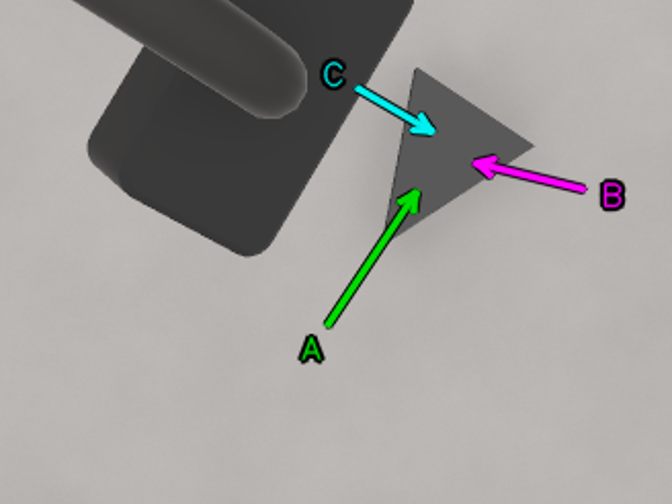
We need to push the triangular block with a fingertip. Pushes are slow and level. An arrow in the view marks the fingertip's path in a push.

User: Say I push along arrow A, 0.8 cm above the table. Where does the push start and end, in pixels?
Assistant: From [328, 324] to [415, 192]

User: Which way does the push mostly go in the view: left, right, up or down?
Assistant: up

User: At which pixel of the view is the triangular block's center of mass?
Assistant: [443, 153]

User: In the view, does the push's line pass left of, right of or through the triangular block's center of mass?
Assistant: Through it

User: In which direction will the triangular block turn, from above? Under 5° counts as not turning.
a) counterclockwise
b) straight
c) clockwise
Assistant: b
